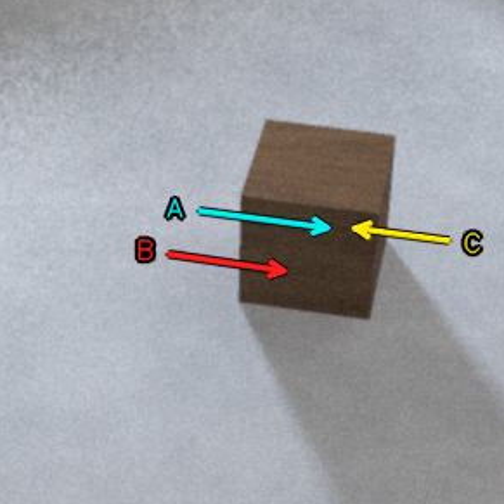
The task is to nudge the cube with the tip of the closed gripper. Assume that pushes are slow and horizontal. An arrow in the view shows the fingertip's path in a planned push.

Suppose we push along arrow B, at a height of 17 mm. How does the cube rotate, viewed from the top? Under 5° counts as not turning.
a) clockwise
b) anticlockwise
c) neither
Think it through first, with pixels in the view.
The push goes from [169, 254] to [283, 270].
In the view, it goes mostly right.
The center of mass is at [317, 218]. Projected to the push's height, it's at [316, 236].
The push's line passes below the center of mass.
Pushing right, below the center of mass, turns it counterclockwise.
Answer: b
